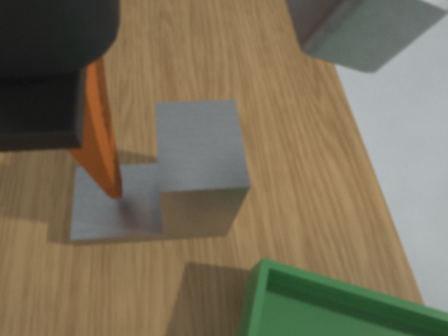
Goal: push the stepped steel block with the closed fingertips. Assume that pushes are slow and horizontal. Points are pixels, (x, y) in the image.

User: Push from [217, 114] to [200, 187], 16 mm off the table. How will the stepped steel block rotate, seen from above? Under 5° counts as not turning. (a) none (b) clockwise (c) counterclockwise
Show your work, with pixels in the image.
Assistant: In the image, it goes mostly down.
The center of mass is at [178, 183]. Projected to the push's height, it's at [177, 193].
The push's line passes right of the center of mass.
Pushing down, right of the center of mass, turns it clockwise.
Answer: b
